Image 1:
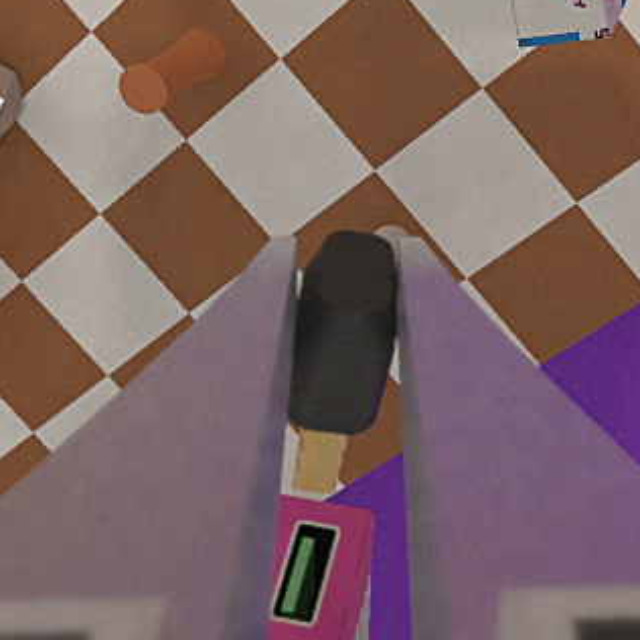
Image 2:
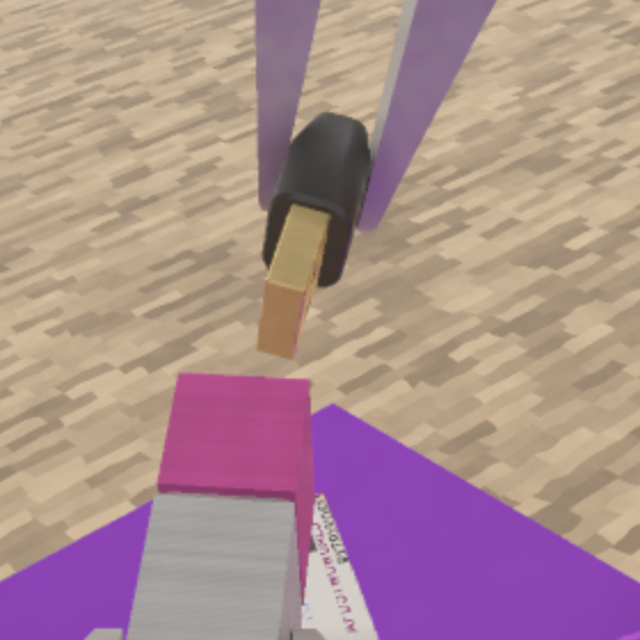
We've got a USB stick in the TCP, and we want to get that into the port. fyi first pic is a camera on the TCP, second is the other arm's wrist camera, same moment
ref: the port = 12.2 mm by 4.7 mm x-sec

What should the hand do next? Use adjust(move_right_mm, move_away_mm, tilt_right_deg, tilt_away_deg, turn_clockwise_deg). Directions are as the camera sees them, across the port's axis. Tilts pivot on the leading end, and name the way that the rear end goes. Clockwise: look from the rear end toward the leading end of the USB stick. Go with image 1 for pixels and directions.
adjust(-1.7, -3.9, -7, 2, 9)

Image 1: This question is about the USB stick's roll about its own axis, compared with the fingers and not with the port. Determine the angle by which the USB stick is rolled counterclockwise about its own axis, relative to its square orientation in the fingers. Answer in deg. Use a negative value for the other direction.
-3
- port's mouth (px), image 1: (305, 571)
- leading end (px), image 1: (318, 445)
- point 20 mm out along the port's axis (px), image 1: (303, 472)
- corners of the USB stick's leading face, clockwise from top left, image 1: (303, 398), (342, 403), (334, 495), (292, 491)
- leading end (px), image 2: (279, 322)
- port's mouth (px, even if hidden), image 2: (251, 437)
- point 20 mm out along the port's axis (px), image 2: (273, 289)
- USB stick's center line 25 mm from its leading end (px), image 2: (329, 169)
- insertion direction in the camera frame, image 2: [-0.08, 0.83, -0.55]
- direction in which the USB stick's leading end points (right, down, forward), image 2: [-0.22, 0.81, -0.54]
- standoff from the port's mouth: 19.2 mm
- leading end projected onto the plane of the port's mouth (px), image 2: (259, 463)
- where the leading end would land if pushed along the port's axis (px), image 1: (319, 541)

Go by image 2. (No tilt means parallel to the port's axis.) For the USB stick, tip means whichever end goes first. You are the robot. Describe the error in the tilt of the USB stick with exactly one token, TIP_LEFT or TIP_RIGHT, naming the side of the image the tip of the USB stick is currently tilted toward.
TIP_LEFT

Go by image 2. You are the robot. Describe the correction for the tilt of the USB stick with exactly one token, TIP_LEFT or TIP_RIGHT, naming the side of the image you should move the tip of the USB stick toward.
TIP_RIGHT

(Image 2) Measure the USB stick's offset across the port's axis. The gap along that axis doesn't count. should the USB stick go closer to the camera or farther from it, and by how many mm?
closer to the camera, 4.1 mm

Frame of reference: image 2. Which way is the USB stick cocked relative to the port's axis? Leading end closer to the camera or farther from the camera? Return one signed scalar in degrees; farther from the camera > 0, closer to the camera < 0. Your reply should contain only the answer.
+1

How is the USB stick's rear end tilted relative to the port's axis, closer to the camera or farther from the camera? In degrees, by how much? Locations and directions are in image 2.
closer, 1°
